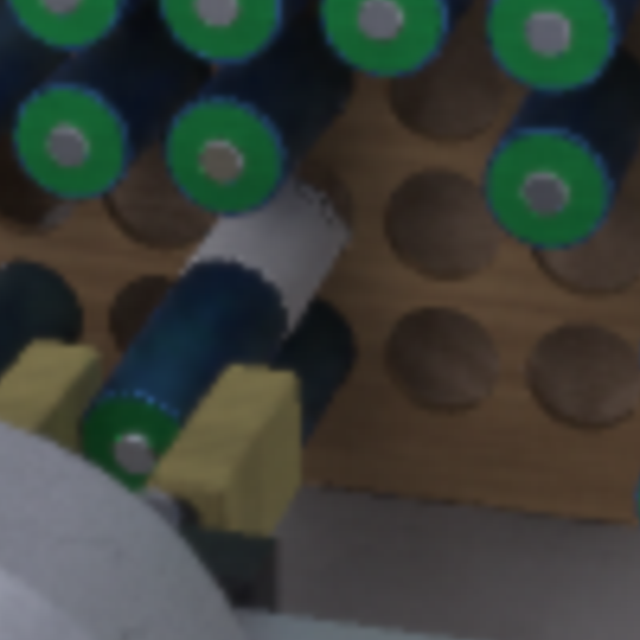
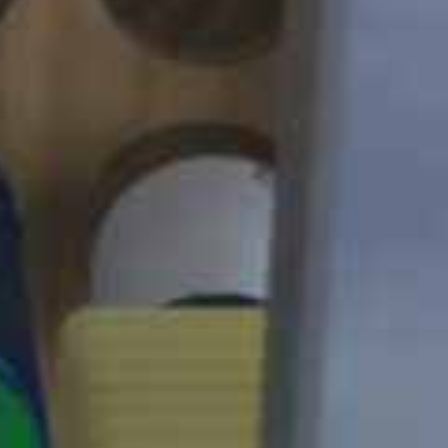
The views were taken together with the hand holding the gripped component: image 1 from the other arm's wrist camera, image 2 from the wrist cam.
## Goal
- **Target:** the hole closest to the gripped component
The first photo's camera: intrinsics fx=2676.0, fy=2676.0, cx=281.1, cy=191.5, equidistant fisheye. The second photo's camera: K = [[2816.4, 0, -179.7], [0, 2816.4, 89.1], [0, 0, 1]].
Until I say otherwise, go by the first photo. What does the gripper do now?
Swing the gripped component's rear end 2 degrees right and 7 degrees up in the image, pivoting on its tip. Then slide it straight in.
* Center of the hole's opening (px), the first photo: (298, 211)
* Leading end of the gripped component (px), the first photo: (287, 224)
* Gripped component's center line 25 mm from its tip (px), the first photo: (217, 330)
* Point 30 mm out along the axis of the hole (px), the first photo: (223, 312)
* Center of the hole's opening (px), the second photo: (199, 234)
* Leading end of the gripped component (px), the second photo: (213, 268)
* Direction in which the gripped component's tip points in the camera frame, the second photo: [0.11, -0.32, 0.94]
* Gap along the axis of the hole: 5 mm
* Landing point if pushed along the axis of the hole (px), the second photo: (203, 235)
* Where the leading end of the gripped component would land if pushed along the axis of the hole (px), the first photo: (298, 209)
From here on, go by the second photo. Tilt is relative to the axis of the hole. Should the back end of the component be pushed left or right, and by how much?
Right, 5°
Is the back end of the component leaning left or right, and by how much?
Left, 5°
